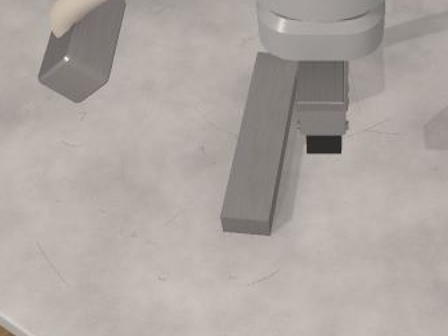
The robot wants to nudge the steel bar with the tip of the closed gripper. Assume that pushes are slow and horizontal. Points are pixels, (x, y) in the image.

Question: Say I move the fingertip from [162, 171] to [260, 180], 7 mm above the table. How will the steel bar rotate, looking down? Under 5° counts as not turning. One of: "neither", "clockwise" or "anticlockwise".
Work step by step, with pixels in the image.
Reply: In the image, it goes mostly right.
The center of mass is at [263, 137].
The push's line passes below the center of mass.
Pushing right, below the center of mass, turns it counterclockwise.
Answer: anticlockwise
